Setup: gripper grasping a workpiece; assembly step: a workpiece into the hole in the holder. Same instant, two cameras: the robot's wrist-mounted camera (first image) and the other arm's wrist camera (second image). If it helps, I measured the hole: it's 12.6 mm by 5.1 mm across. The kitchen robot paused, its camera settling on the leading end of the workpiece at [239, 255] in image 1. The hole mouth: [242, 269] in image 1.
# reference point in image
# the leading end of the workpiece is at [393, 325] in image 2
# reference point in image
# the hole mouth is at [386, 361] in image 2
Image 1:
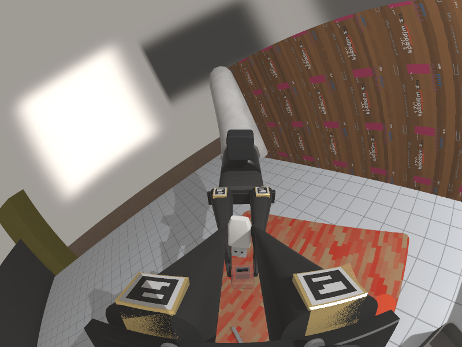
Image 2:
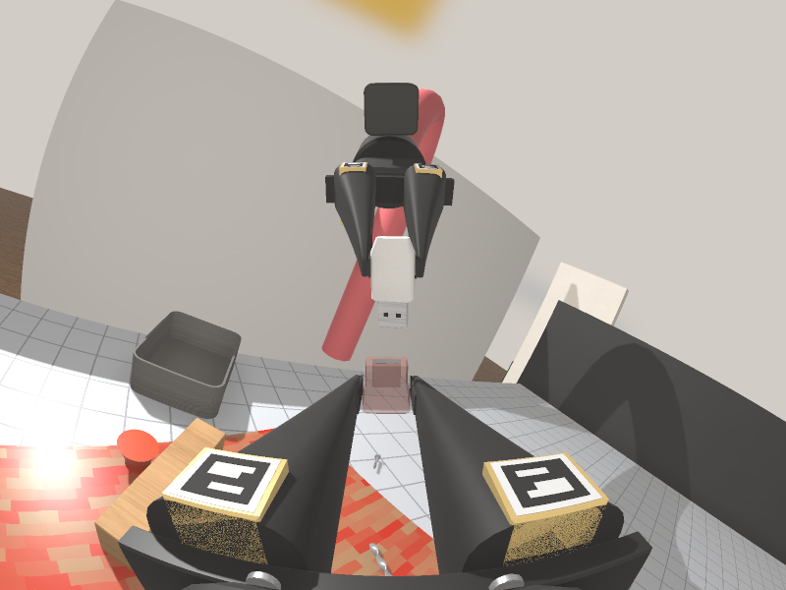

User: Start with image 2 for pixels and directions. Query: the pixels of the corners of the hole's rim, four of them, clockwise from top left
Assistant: [372, 358], [400, 359], [401, 363], [372, 363]
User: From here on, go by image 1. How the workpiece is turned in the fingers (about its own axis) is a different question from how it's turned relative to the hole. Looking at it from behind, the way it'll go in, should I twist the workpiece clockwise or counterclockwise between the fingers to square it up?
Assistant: counterclockwise
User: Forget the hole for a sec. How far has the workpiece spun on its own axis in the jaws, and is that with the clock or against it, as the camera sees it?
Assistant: 13 degrees with the clock
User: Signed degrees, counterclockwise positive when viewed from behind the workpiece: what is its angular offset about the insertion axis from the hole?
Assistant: -13
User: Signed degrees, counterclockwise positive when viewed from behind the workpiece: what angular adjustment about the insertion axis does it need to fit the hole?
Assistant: +13
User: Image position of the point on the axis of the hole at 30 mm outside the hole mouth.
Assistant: [242, 247]
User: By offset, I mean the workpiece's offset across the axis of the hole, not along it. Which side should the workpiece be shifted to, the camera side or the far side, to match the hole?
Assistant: The camera side, 2.4 mm.
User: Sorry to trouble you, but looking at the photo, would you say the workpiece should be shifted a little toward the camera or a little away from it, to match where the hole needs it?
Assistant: toward
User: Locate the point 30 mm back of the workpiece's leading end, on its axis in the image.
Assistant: [239, 226]
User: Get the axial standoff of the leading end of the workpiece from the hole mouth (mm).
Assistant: 17.4 mm
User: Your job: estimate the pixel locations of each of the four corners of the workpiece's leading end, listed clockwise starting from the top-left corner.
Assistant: [232, 252], [246, 254], [245, 257], [231, 255]
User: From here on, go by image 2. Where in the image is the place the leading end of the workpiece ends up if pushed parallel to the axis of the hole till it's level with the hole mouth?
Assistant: [392, 363]
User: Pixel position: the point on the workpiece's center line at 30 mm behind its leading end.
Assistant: [392, 256]
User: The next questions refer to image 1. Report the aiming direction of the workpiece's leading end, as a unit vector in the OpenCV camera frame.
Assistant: [0.01, 0.94, 0.34]
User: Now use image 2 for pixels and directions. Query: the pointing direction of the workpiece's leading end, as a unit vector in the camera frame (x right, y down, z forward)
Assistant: [0.00, 0.96, 0.29]
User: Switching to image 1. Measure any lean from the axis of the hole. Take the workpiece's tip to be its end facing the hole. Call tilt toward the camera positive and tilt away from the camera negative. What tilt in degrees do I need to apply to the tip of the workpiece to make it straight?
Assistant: -6°
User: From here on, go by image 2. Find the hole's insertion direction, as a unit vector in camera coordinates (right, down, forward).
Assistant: [-0.02, 0.98, 0.19]
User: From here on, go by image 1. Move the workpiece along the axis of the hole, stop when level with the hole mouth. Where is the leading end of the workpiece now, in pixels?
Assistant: [239, 267]
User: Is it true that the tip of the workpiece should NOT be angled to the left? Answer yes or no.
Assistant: yes
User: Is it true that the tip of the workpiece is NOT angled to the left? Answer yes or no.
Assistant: no
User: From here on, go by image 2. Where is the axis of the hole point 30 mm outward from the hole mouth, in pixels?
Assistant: [387, 295]
